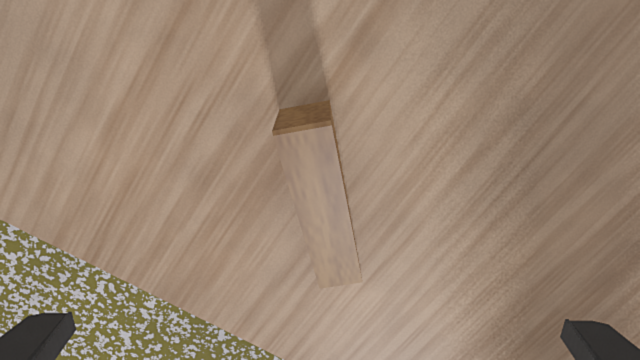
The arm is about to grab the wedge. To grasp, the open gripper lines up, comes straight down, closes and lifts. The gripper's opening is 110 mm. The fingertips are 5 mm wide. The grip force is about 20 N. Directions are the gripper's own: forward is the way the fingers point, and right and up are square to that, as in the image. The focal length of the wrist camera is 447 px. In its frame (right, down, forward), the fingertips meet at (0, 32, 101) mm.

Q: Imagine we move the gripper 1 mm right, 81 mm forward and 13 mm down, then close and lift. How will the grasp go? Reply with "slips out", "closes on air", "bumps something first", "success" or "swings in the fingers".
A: closes on air

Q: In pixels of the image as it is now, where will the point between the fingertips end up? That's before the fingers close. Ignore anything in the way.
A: (321, 208)

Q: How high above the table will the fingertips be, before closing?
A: 30 mm

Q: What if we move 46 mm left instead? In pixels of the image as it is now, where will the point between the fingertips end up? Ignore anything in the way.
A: (112, 321)

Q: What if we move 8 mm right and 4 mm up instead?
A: (355, 311)

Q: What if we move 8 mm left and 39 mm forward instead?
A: (294, 235)

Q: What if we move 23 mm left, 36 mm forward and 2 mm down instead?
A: (242, 244)
